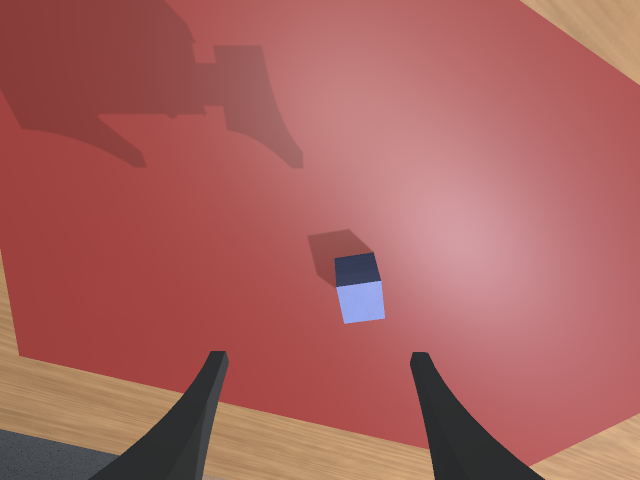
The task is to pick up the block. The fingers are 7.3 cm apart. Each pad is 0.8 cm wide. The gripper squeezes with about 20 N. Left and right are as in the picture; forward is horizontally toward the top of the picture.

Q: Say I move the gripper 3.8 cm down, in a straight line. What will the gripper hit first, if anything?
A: Nothing
